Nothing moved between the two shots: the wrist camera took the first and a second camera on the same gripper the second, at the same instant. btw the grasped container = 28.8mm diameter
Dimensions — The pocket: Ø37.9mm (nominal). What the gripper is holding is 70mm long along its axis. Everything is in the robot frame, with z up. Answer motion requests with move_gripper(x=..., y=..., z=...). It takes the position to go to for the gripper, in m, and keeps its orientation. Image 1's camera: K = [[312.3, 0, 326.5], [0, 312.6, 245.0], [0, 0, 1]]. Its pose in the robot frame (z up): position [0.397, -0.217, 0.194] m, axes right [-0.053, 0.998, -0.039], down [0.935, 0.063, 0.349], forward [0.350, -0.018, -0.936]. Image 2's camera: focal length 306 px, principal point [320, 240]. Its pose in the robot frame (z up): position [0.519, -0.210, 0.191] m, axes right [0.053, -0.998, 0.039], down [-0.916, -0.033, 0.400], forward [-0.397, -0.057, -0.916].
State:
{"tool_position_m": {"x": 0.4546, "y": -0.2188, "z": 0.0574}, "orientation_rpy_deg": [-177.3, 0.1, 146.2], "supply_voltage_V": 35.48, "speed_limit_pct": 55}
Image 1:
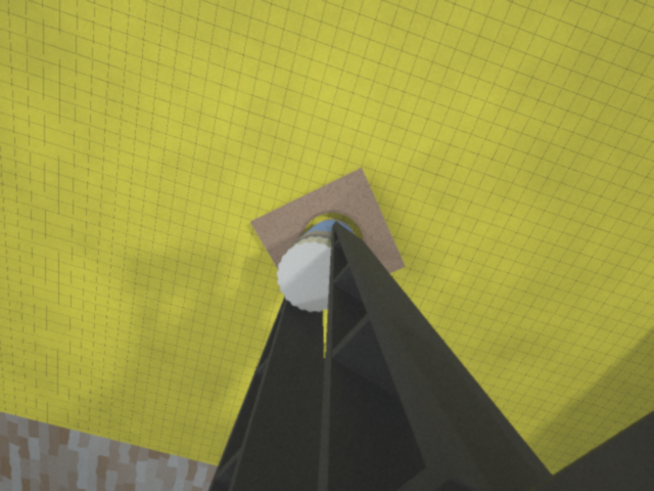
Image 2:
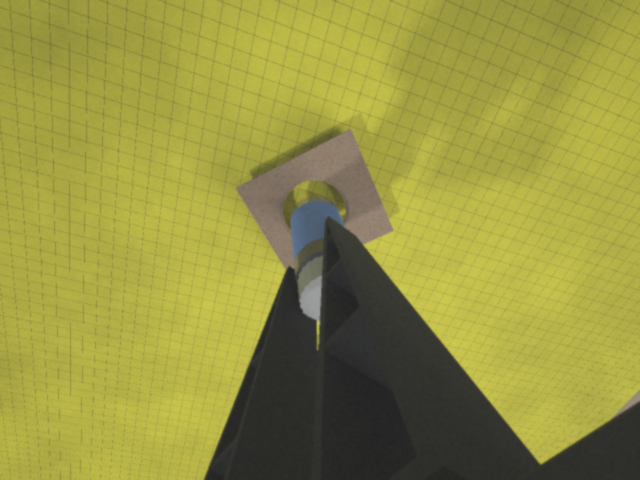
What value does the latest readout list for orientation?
[-177.3, 0.1, 146.2]

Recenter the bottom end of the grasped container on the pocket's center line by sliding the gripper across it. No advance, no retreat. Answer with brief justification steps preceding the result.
Now at {"x": 0.4546, "y": -0.2188, "z": 0.0574}
Move by {"x": 0.0017, "y": 0.0000, "z": 0.0000}
x: 0.4546 + 0.0017 = 0.4563
y: -0.2188 + 0.0000 = -0.2188
z: 0.0574 + 0.0000 = 0.0574
Final answer: move_gripper(x=0.4563, y=-0.2188, z=0.0574)
